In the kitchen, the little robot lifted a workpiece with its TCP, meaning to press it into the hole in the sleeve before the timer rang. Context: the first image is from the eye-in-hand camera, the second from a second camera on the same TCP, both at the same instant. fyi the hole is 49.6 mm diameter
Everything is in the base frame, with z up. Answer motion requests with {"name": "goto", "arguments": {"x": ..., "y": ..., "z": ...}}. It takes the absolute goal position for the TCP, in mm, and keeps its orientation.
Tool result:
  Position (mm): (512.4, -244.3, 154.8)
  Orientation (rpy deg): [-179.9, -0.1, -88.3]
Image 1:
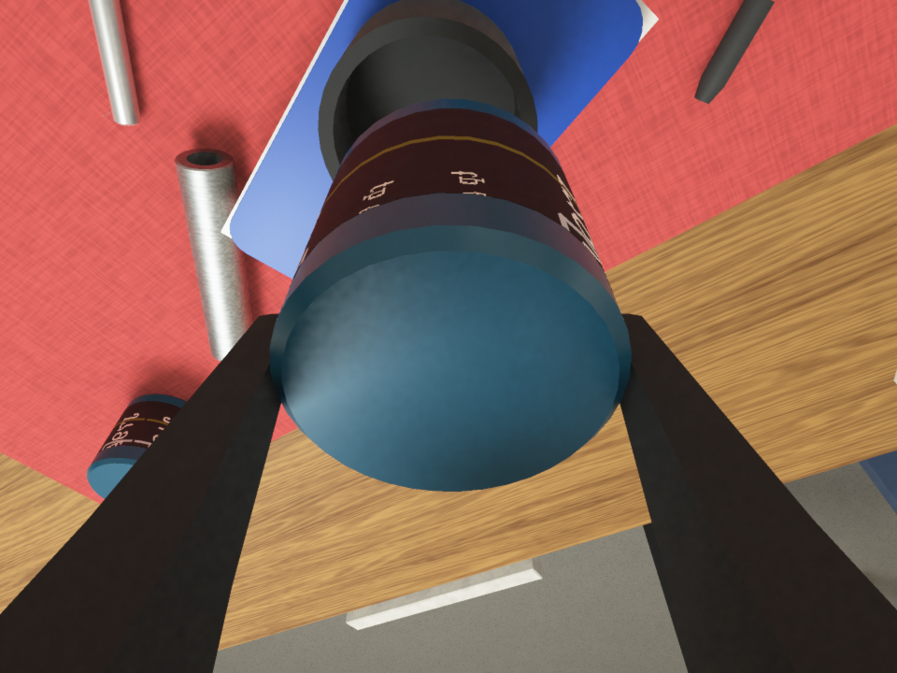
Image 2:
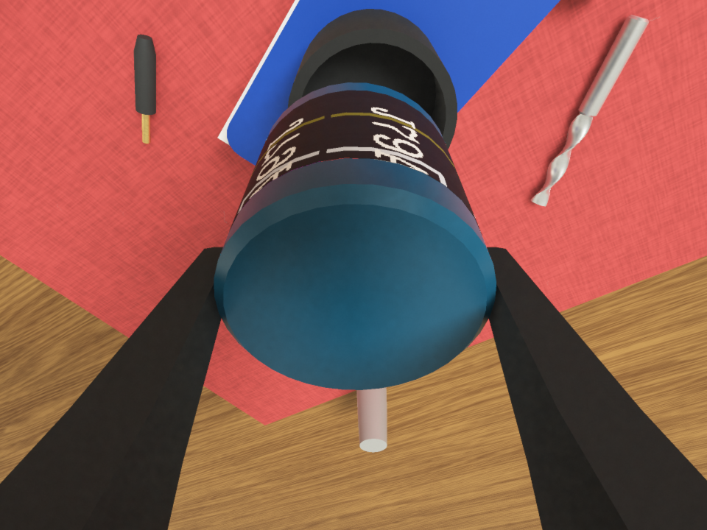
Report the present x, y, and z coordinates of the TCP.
(512.4, -244.3, 154.8)
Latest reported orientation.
[-179.9, -0.1, -88.3]
